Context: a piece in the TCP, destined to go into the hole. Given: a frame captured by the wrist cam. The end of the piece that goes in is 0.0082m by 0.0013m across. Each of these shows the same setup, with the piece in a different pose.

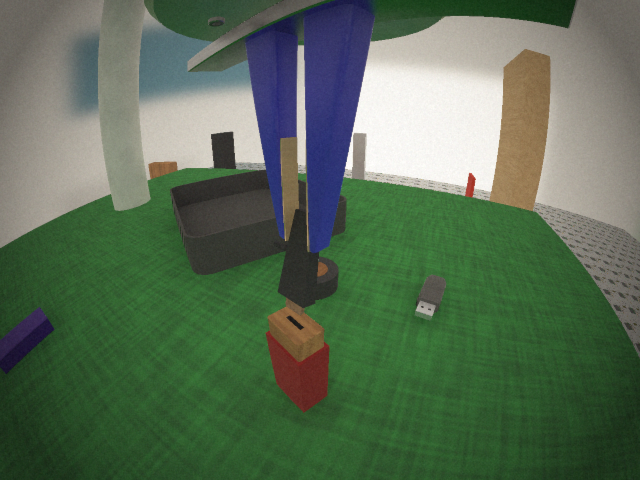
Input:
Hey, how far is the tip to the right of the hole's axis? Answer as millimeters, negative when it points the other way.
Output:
+0.1

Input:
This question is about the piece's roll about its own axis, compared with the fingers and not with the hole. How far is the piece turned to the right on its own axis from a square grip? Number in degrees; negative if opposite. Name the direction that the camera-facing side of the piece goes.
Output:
0

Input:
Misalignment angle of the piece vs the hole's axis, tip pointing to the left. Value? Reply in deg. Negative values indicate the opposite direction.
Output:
+11

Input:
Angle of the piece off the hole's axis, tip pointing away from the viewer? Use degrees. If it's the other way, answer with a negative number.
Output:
-11
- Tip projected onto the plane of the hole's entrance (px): (295, 322)
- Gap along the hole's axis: 6.2 mm

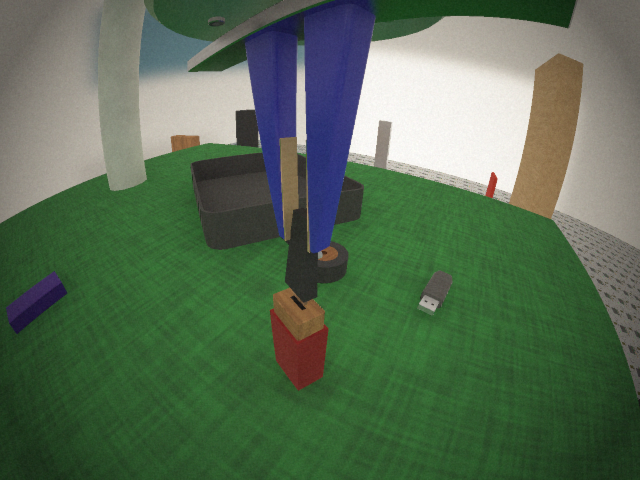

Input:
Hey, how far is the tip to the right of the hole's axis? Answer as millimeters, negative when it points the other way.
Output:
+0.8

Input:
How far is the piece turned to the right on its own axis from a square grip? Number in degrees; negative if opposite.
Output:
-11

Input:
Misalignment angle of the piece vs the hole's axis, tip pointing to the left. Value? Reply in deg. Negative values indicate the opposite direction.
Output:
+2
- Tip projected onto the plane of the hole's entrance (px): (299, 305)
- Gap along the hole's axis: 3.0 mm

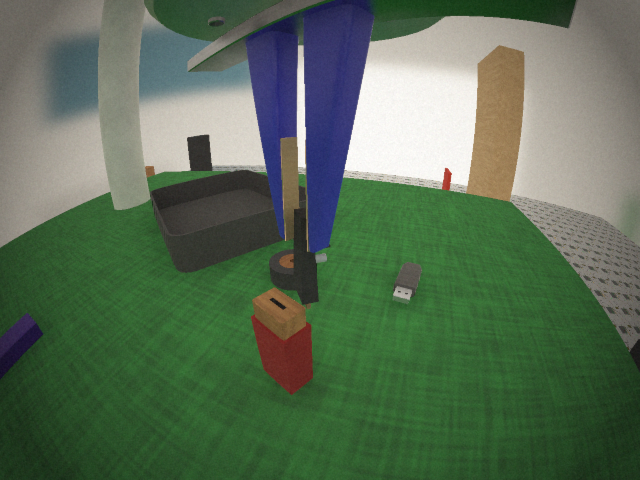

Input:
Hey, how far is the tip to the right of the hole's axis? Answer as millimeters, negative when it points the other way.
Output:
+10.9

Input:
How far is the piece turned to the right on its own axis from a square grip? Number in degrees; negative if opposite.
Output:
-29

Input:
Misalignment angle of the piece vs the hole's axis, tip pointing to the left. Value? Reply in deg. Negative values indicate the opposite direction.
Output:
0

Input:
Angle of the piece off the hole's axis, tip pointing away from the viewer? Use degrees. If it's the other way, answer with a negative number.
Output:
0
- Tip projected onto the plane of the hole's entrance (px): (306, 310)
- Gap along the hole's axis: 3.9 mm

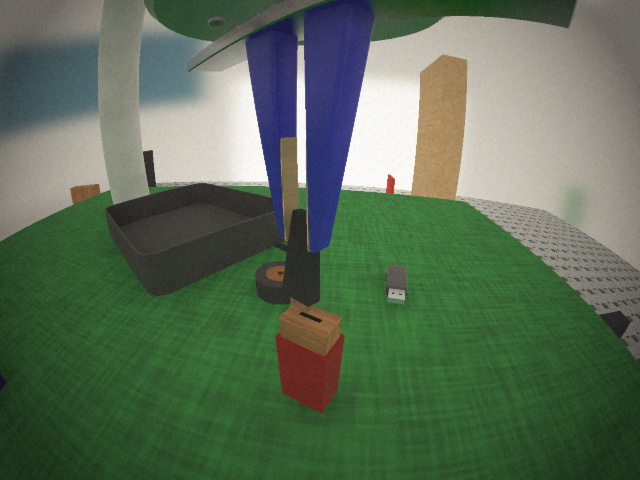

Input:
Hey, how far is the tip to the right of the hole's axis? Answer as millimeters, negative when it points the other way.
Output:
-3.8

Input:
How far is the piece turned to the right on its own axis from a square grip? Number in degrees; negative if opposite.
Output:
+2

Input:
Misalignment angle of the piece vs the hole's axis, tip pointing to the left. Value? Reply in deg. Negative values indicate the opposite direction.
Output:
+3

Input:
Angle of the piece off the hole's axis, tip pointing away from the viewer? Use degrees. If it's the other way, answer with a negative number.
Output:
-5
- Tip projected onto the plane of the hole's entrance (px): (299, 312)
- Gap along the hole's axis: 2.0 mm

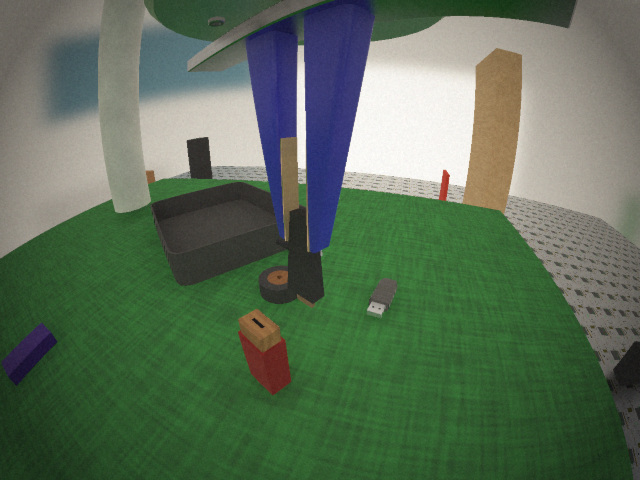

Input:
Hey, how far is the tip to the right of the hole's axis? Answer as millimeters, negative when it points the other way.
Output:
+21.4

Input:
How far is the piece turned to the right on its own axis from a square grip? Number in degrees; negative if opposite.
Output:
0

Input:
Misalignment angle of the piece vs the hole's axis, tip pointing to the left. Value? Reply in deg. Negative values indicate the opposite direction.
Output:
0

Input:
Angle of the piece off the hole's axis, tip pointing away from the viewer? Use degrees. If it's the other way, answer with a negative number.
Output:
0
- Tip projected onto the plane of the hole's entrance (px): (308, 349)
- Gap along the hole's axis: 27.9 mm

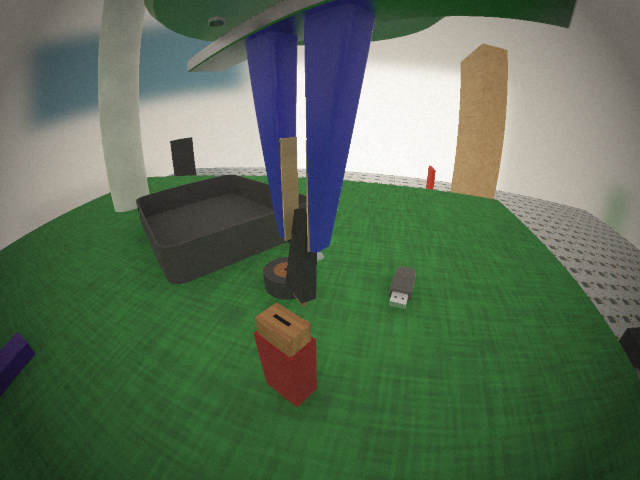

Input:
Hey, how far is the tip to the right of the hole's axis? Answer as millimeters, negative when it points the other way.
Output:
+7.4

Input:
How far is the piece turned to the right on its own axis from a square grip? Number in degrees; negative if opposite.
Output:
-16

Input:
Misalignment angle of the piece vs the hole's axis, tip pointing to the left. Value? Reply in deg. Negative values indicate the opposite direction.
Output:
+5

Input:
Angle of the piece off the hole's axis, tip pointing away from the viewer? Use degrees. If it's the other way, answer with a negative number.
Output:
+3
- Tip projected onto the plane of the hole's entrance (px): (300, 316)
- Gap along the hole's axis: 8.2 mm

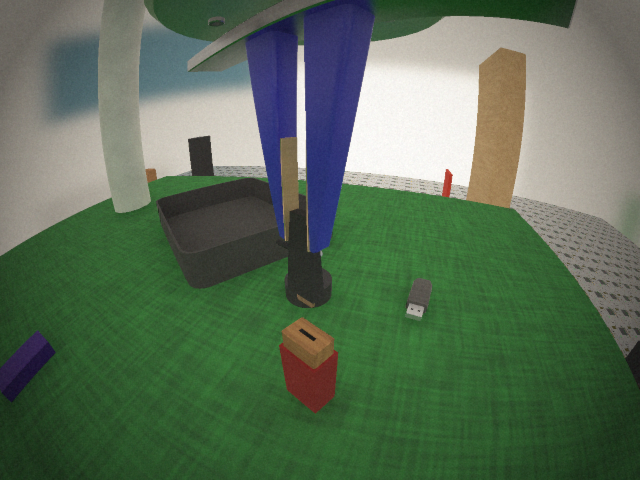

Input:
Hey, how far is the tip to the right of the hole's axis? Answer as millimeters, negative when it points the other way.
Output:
0.0

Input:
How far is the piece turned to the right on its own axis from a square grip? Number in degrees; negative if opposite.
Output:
0

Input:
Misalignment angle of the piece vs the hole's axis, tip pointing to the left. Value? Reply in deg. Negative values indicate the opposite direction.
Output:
0

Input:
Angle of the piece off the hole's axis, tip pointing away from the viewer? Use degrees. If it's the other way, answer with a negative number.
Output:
0
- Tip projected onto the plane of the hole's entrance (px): (307, 334)
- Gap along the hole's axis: 17.7 mm

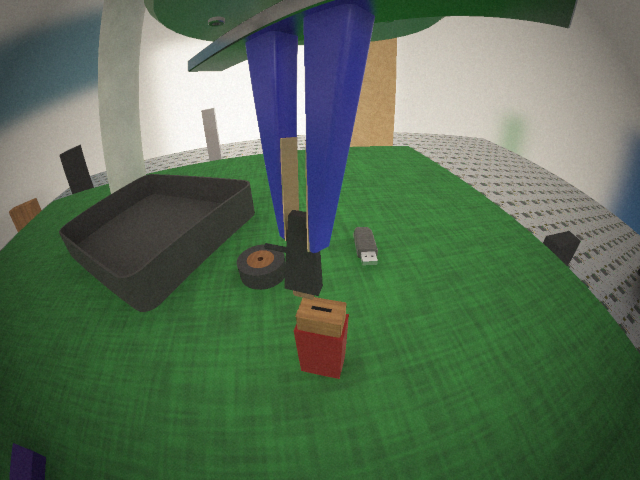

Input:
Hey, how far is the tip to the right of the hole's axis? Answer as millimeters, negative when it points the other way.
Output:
-6.7

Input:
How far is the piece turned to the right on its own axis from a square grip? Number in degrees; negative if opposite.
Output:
+27

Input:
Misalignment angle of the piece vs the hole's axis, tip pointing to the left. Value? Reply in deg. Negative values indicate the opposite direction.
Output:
+3

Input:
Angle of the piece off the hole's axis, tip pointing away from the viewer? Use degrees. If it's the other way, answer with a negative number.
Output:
-1
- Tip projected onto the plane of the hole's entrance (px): (305, 315)
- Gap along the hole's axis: 11.7 mm
